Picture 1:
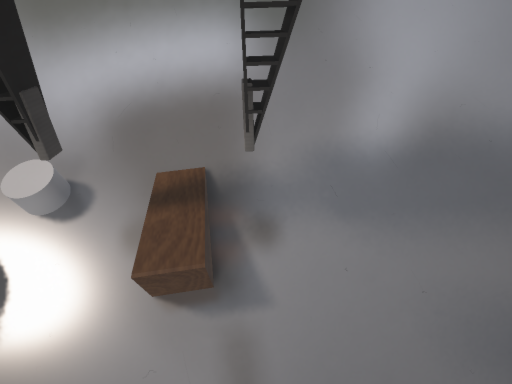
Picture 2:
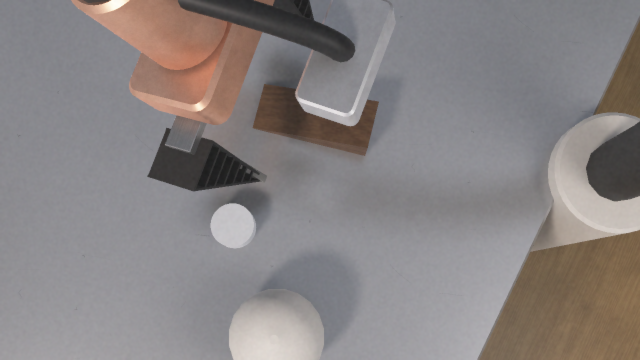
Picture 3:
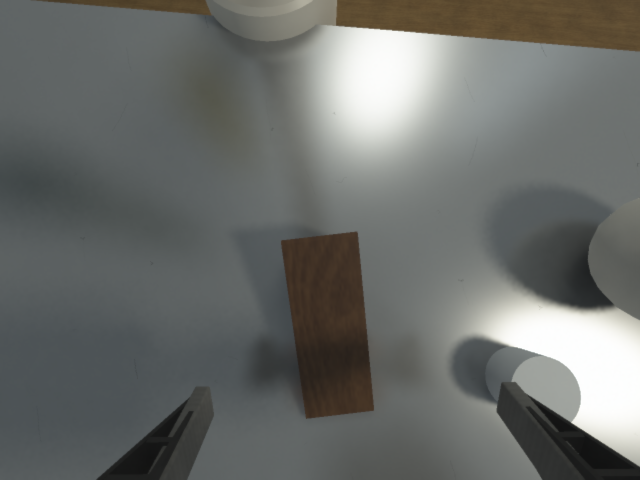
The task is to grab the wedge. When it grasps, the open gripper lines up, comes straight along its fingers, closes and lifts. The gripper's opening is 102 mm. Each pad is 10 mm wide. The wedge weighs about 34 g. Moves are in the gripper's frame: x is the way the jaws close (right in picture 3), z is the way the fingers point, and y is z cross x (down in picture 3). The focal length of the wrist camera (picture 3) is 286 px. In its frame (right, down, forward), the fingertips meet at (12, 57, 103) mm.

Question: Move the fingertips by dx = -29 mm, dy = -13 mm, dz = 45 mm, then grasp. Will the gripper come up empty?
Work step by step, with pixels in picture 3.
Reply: Open fingertips: (184, 307) and (388, 303)
Their height above the table: 15 mm
Way in: clear.
The fingers overlap it by 8 mm from their tips.
Width at the pads: 34 mm
Once gripped, the pads press on it head-on.
Weight: about 34 g
Center of mass: (327, 303)
The pads can hold that.
Answer: No.

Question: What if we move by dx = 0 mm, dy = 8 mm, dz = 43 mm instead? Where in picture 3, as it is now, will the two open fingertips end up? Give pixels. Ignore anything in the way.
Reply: (245, 344) and (445, 341)

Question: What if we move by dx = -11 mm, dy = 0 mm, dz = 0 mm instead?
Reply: (183, 401) and (467, 397)

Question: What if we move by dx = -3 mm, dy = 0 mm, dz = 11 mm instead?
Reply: (215, 377) and (472, 373)

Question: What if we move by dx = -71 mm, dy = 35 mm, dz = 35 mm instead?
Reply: (108, 402) and (306, 399)

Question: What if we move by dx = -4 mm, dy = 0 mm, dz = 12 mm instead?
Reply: (213, 376) and (470, 372)

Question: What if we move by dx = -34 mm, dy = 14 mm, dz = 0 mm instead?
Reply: (127, 432) and (399, 429)

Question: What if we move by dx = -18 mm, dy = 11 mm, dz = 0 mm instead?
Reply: (167, 425) and (443, 422)
